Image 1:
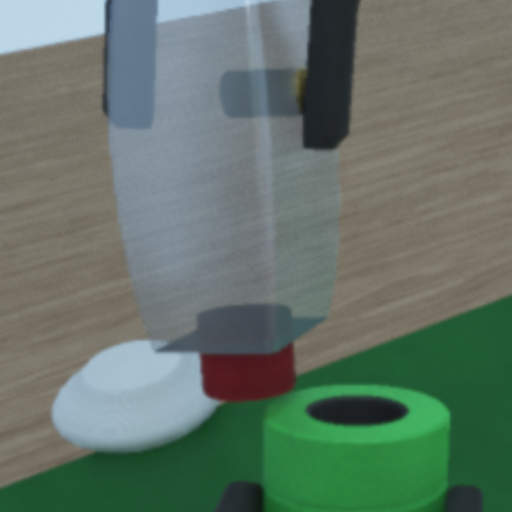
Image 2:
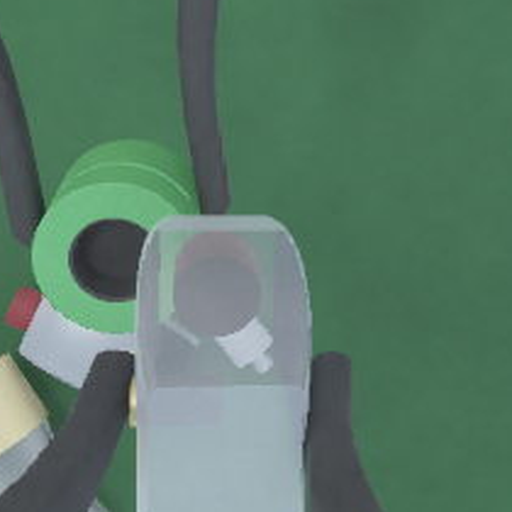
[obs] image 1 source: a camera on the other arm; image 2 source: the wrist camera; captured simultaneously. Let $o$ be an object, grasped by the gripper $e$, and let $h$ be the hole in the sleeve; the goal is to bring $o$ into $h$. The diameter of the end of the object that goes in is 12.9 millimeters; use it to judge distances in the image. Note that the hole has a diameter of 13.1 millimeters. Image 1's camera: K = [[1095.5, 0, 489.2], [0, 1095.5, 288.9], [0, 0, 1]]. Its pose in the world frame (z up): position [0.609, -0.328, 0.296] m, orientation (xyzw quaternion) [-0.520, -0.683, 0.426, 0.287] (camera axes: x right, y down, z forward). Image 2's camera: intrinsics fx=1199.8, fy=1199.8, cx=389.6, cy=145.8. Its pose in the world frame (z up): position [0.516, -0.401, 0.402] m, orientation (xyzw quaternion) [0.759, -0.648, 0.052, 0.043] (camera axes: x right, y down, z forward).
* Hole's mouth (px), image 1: (357, 409)
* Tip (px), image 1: (249, 389)
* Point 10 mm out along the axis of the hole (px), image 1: (358, 339)
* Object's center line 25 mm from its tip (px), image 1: (237, 211)
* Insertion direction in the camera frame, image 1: [-0.04, 0.98, 0.19]
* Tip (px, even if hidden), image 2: (216, 267)
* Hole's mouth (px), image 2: (114, 260)
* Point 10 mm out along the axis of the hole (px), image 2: (105, 287)
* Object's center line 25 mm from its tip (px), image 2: (219, 341)
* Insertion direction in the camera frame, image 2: [-0.08, -0.30, 0.95]
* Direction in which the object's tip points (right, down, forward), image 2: [-0.15, -0.31, 0.94]
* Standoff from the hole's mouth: 1.5 mm
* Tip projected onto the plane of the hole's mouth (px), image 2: (216, 263)
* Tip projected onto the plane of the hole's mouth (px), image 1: (249, 399)

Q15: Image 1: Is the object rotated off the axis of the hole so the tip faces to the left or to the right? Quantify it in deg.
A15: Right, 4 degrees

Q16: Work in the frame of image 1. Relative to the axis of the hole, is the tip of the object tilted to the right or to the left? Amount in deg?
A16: Right, 4 degrees

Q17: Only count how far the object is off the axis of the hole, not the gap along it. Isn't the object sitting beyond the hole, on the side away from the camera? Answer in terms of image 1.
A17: Yes

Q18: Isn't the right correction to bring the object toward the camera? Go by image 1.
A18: Yes

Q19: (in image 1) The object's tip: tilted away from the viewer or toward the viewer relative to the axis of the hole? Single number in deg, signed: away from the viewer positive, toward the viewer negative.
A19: -2

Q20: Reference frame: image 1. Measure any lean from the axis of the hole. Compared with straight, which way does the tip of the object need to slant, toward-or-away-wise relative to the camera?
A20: Away from the camera
